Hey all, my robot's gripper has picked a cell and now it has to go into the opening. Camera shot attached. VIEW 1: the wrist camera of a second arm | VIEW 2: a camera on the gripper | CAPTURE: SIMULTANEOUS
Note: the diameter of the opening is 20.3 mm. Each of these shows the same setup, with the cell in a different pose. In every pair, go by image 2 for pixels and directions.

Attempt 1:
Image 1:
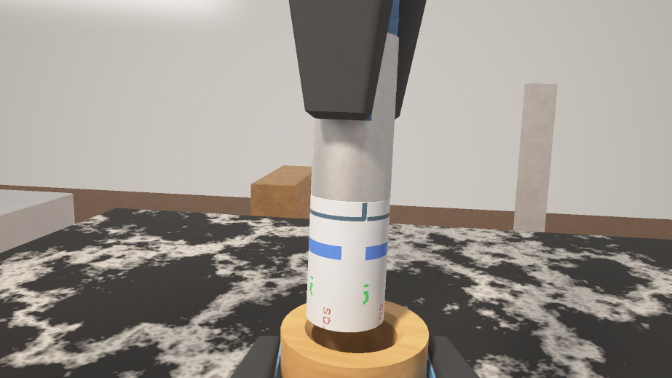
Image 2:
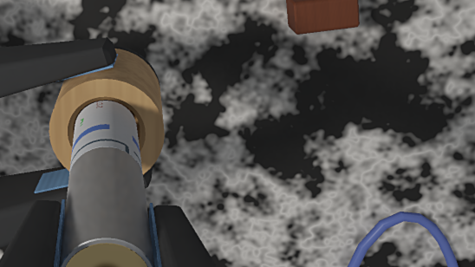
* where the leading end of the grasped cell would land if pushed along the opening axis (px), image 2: (106, 125)

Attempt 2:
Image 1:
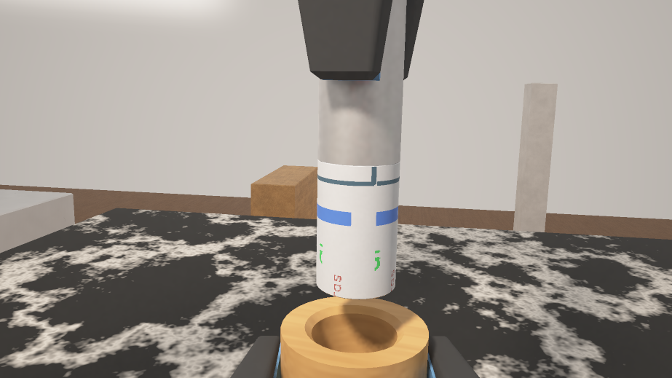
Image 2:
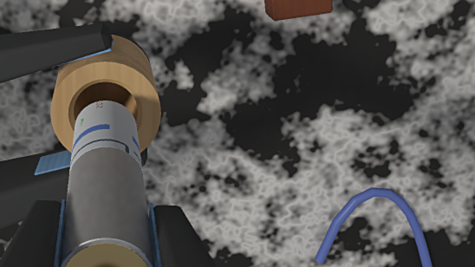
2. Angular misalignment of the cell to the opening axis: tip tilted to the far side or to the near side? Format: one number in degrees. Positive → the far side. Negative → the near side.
0.0
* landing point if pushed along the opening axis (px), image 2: (105, 114)

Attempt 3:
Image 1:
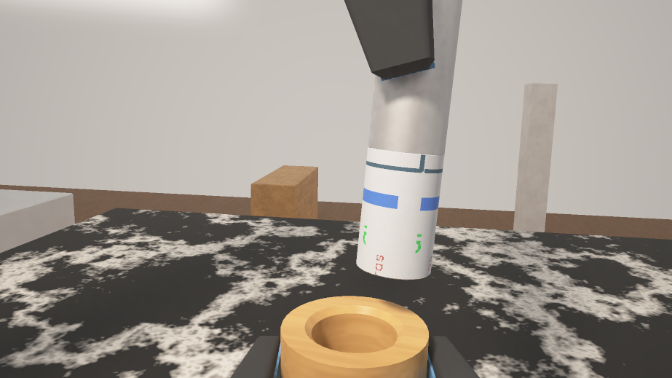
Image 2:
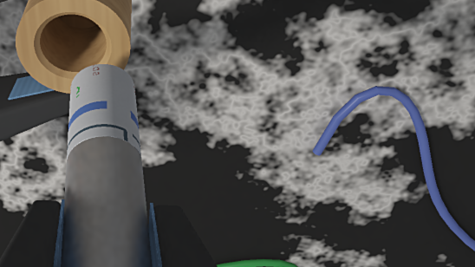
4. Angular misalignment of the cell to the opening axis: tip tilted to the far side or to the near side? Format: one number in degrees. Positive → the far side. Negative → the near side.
-2.4
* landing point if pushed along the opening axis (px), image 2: (105, 66)

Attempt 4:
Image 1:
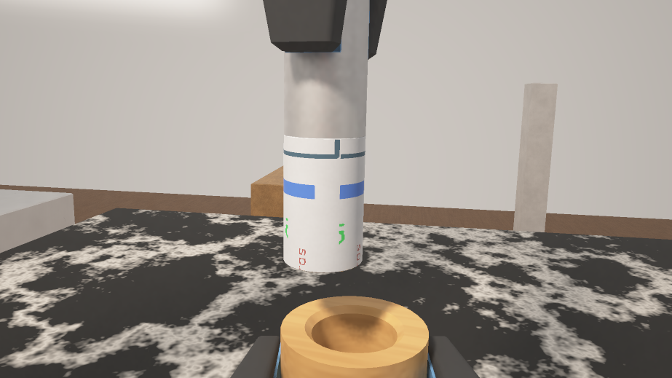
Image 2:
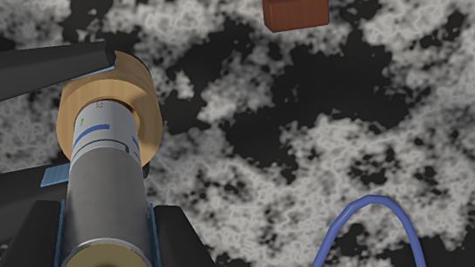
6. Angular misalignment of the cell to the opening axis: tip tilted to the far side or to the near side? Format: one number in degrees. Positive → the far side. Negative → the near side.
0.0
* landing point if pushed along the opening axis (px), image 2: (105, 107)

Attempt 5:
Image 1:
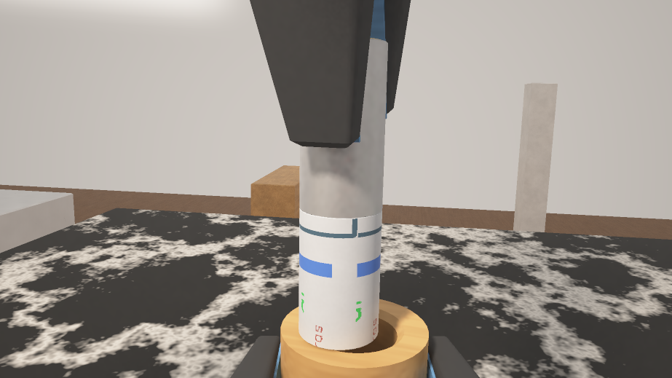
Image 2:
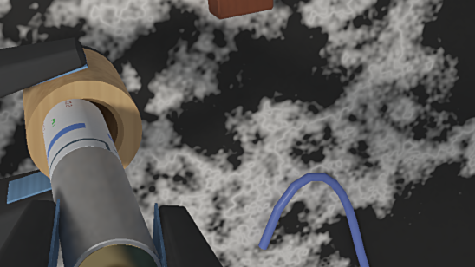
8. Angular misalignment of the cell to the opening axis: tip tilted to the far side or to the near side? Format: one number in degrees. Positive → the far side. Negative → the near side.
0.0
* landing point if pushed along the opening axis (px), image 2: (73, 126)

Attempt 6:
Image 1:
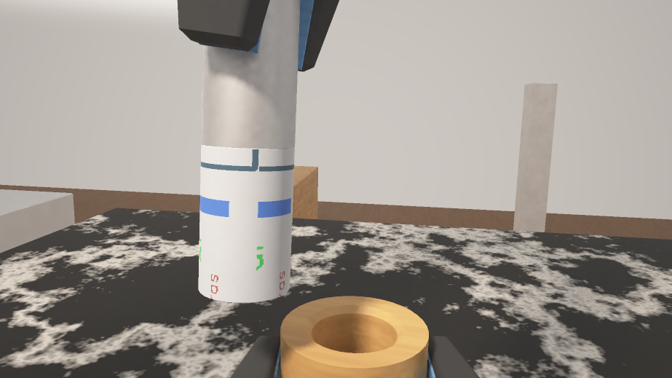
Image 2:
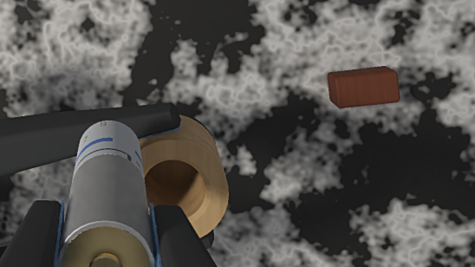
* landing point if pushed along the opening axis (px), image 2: (113, 134)
